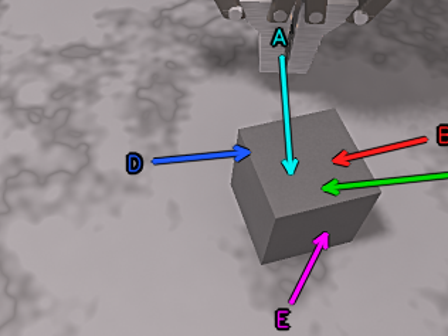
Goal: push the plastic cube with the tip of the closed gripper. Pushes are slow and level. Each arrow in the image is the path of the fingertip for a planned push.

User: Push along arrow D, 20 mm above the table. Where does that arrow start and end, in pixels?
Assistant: From (154, 161) to (247, 152)

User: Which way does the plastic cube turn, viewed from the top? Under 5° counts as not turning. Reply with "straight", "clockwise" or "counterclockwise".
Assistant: clockwise
